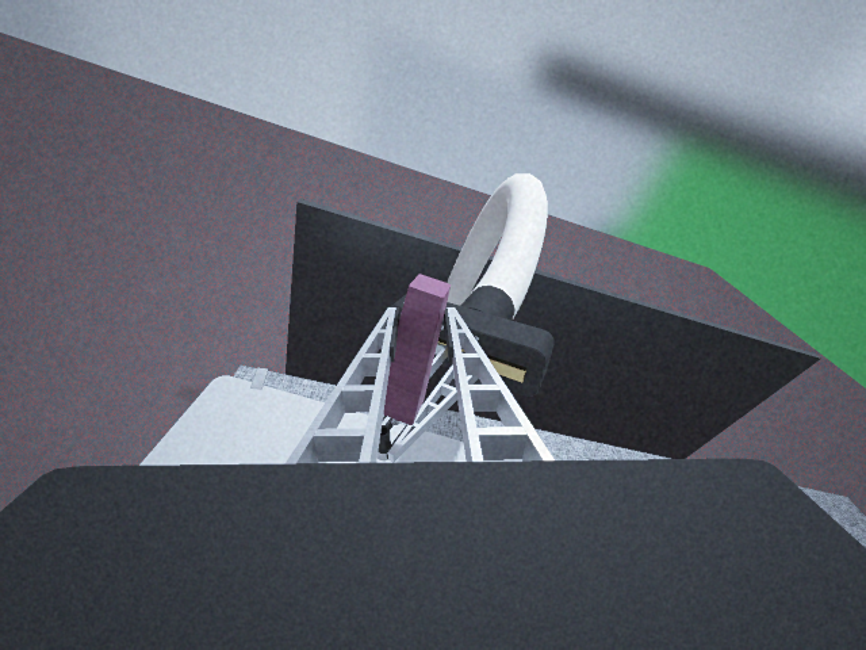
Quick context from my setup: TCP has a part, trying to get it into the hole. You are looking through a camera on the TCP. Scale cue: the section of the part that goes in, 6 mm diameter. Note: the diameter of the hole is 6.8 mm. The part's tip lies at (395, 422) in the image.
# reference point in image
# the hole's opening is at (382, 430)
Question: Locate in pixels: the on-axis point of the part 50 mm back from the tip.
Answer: (410, 363)
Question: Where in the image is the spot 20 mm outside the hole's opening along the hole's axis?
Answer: (380, 409)
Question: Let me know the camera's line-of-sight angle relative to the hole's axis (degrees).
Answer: 41 degrees
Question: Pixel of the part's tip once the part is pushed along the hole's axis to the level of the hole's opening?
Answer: (395, 427)
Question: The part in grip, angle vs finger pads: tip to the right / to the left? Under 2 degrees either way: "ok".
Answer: left
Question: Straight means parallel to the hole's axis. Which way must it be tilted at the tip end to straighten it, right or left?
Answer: right
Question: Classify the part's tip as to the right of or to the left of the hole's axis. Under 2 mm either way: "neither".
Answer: right
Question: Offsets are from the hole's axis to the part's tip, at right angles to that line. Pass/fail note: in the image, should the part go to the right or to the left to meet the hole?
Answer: To the left
